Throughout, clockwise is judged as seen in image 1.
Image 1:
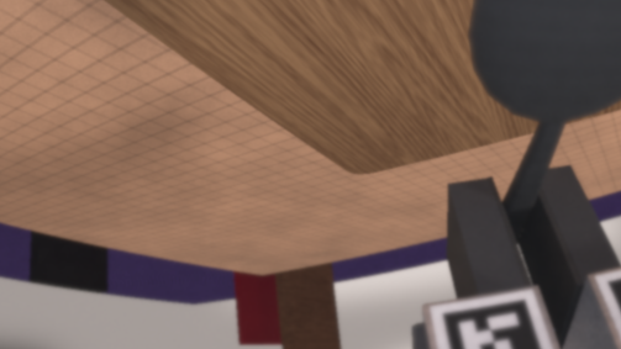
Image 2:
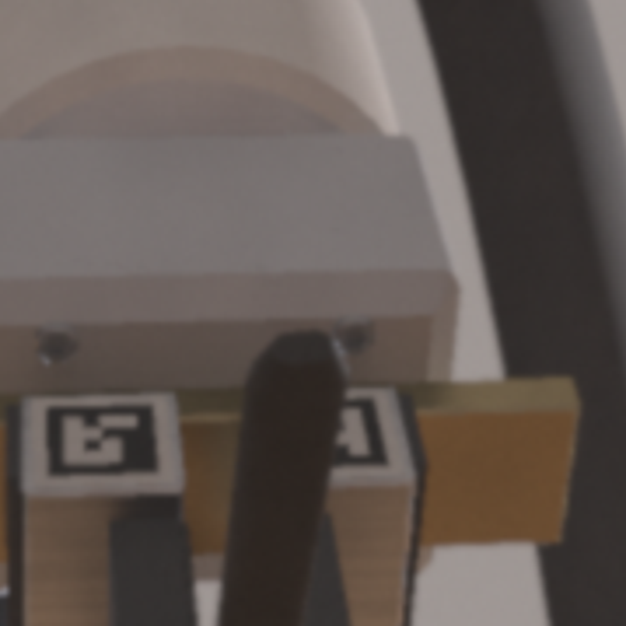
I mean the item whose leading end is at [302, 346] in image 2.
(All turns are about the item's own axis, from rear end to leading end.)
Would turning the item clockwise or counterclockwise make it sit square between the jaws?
Counterclockwise
